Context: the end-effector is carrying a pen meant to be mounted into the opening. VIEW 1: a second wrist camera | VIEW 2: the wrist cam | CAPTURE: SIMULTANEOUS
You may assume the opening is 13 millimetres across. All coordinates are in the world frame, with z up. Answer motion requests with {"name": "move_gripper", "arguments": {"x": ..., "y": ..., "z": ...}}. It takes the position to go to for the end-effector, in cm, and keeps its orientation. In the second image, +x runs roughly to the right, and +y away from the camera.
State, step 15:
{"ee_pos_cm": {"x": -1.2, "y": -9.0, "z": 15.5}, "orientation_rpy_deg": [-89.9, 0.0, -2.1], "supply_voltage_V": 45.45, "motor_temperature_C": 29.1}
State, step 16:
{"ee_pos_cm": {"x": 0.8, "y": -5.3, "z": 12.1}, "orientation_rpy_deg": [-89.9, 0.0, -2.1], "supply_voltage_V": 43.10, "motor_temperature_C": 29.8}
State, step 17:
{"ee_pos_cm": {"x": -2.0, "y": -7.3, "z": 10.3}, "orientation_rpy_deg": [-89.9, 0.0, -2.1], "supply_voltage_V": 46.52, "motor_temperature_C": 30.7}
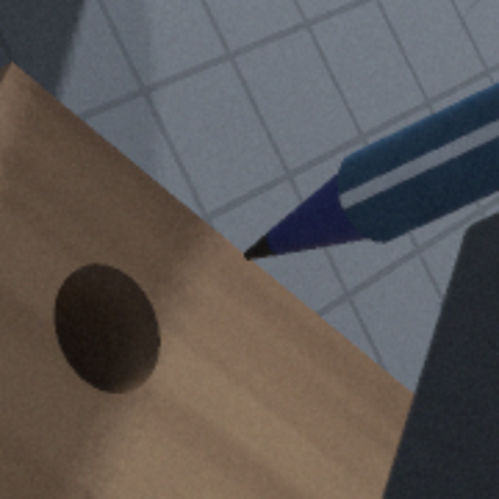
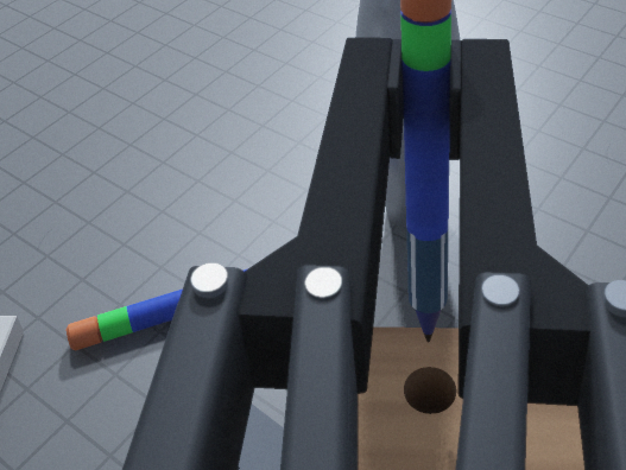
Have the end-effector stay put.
{"name": "move_gripper", "arguments": {"x": -2.0, "y": -7.3, "z": 10.3}}
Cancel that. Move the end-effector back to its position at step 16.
{"name": "move_gripper", "arguments": {"x": 0.8, "y": -5.3, "z": 12.1}}
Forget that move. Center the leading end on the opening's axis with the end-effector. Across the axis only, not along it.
{"name": "move_gripper", "arguments": {"x": -2.0, "y": -7.4, "z": 10.3}}
